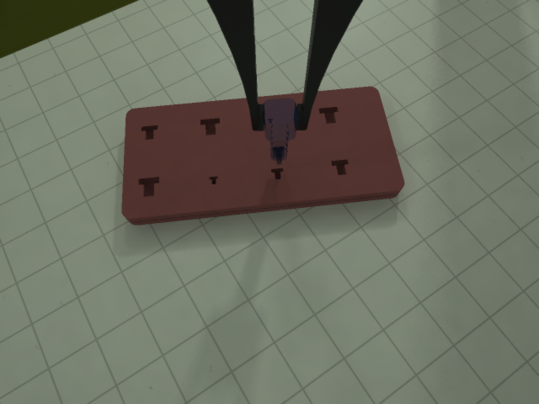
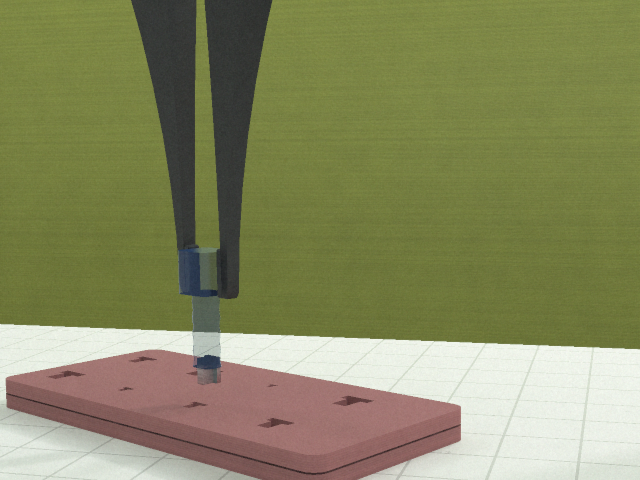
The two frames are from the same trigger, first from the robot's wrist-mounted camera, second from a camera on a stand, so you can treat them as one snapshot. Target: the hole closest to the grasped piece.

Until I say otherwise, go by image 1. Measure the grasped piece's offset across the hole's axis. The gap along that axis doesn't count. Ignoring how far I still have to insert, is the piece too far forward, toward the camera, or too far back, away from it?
It's too far back.
